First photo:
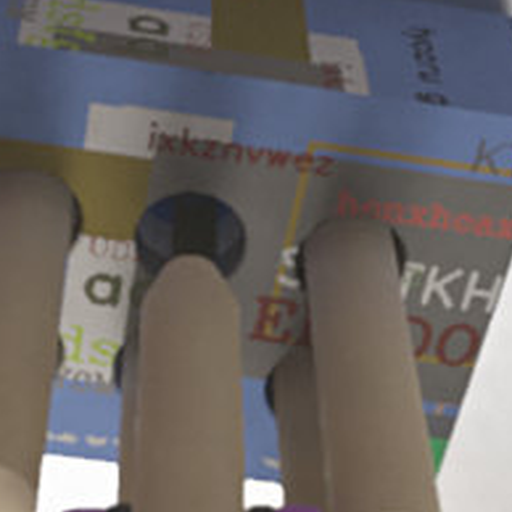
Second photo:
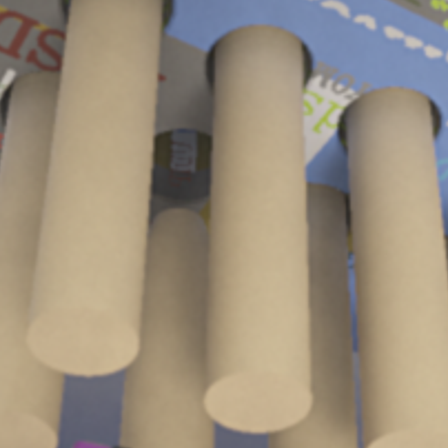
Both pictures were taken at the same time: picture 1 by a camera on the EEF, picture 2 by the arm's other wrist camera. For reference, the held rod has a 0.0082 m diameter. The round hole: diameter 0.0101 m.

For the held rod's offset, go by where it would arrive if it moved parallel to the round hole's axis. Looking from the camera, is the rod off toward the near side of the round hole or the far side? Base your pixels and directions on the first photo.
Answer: Near side
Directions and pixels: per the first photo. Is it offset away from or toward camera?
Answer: Toward
